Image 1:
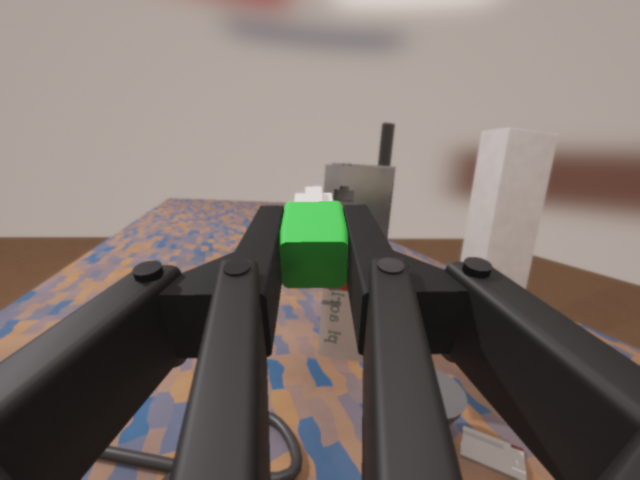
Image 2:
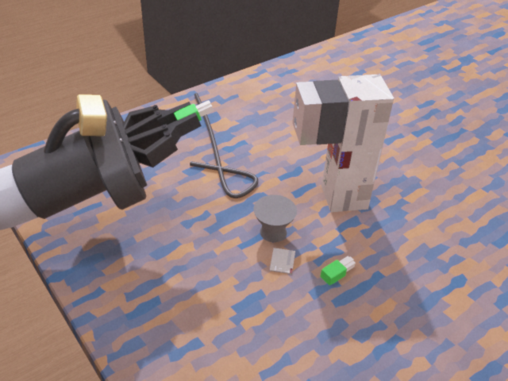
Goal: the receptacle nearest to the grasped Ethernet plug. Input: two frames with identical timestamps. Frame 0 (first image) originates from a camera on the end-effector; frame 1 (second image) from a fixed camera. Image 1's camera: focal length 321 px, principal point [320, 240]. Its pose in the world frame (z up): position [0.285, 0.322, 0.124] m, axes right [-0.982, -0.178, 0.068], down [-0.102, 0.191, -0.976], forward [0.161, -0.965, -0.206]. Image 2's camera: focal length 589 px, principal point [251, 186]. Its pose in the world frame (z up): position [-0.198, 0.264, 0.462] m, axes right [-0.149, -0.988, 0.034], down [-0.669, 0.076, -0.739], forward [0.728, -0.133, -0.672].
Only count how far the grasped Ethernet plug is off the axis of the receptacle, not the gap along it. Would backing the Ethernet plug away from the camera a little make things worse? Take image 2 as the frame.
No

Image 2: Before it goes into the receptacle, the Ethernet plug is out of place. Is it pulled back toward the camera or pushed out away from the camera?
Pulled back

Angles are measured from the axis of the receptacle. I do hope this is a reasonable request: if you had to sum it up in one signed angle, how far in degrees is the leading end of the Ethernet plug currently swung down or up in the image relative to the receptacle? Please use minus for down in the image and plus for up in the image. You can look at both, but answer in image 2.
+21°

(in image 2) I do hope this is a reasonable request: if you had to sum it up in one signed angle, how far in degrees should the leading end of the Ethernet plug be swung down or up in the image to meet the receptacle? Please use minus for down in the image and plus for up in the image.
-21°

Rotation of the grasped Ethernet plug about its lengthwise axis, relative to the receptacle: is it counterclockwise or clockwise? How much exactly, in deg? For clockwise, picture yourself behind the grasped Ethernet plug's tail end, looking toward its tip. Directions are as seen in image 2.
counterclockwise, 3°
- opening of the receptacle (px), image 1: [343, 195]
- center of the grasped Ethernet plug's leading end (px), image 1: [313, 202]
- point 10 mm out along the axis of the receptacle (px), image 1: [341, 196]
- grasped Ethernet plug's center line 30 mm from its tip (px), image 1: [314, 248]
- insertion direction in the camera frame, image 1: [0.18, -0.19, 0.97]
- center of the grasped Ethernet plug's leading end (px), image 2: [211, 105]
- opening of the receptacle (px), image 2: [297, 103]
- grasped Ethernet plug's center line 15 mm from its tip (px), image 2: [198, 111]
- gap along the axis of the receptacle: 91.1 mm
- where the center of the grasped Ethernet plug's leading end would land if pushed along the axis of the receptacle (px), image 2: [297, 100]
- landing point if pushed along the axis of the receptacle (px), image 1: [343, 190]

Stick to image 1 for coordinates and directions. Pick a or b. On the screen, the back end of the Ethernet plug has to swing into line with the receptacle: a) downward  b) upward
b

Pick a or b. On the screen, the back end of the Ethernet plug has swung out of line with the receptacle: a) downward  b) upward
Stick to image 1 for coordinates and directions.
a
